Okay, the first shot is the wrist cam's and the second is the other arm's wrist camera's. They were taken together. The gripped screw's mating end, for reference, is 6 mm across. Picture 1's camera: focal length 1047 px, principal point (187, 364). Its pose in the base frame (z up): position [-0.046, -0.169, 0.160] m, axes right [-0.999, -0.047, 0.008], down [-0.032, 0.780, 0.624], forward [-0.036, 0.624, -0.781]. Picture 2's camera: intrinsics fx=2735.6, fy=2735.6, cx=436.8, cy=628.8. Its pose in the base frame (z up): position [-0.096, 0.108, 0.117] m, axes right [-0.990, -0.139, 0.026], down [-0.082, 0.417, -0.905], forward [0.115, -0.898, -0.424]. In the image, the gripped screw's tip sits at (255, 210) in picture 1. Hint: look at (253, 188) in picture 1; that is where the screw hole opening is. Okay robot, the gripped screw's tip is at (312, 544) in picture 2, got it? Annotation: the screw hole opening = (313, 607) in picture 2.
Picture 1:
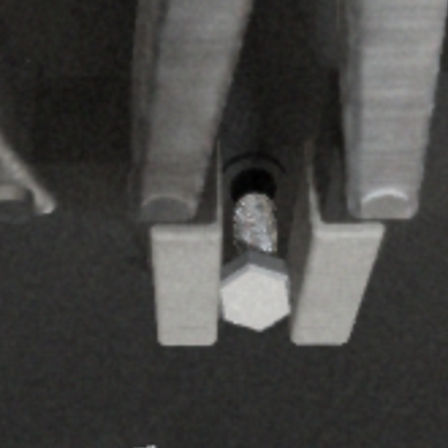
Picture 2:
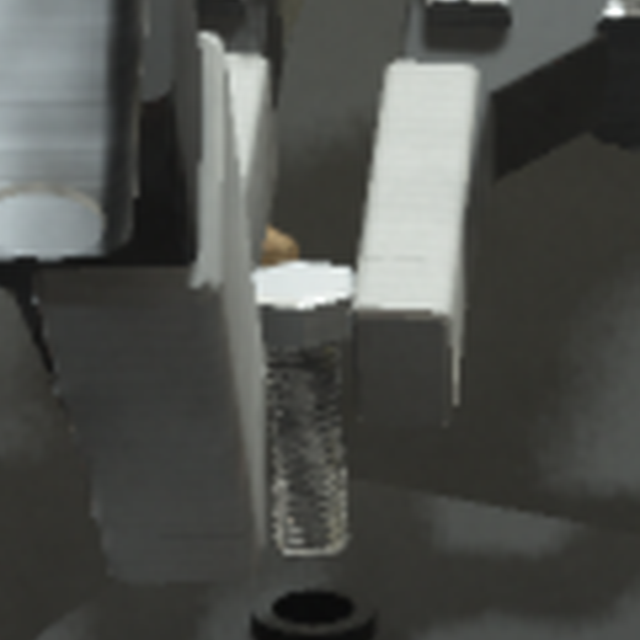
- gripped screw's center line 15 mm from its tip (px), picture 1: (255, 268)
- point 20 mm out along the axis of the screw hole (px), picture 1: (261, 262)
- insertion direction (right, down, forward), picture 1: [-0.01, -0.62, 0.78]
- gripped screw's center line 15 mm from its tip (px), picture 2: (303, 371)
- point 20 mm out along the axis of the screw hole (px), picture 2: (314, 378)
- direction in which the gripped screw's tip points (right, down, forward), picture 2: [0.03, 0.91, 0.42]
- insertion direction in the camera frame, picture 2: [-0.03, 0.91, 0.42]
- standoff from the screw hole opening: 5.8 mm
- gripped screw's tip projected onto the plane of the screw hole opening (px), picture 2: (312, 609)
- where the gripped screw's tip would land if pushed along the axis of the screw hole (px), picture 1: (252, 190)
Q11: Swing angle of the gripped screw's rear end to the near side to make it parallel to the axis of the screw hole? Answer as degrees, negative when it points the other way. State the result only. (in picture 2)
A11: 0
